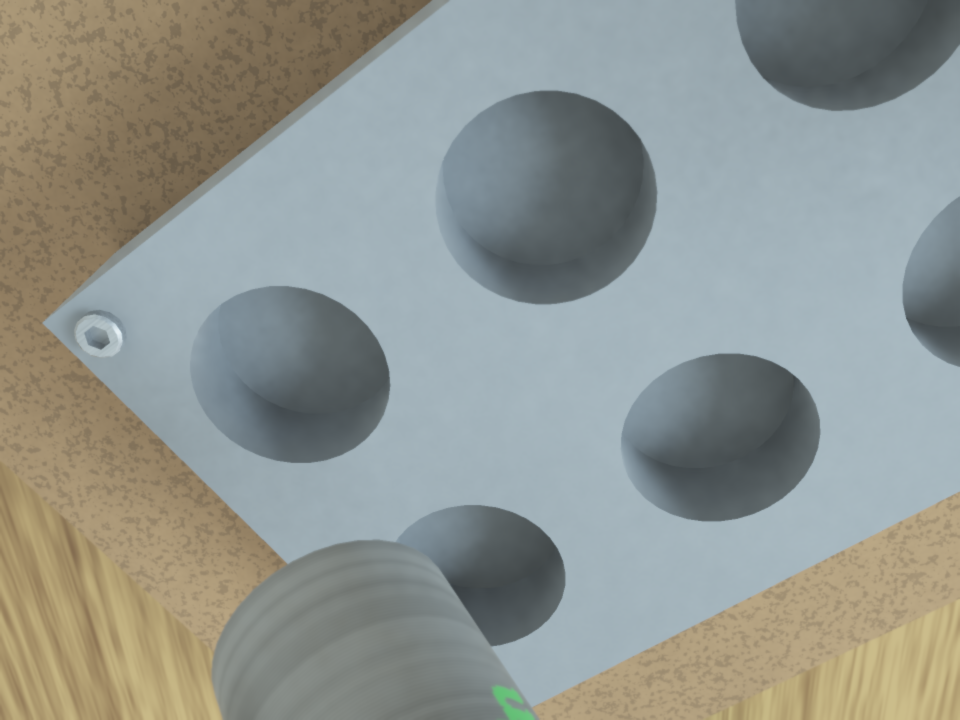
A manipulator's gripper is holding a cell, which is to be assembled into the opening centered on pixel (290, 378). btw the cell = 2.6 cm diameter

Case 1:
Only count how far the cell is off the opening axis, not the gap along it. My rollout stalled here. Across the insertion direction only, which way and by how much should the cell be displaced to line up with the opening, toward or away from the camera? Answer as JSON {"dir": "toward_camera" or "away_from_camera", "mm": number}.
{"dir": "toward_camera", "mm": 8.0}
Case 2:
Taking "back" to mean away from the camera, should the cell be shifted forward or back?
forward
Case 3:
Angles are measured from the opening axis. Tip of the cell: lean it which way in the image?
Right
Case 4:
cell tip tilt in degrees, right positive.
-27
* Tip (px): (336, 640)
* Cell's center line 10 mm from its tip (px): (369, 709)
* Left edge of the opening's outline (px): (192, 347)
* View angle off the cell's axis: 47°
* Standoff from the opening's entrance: 34.9 mm
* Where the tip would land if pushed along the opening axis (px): (377, 459)
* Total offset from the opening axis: 16.5 mm
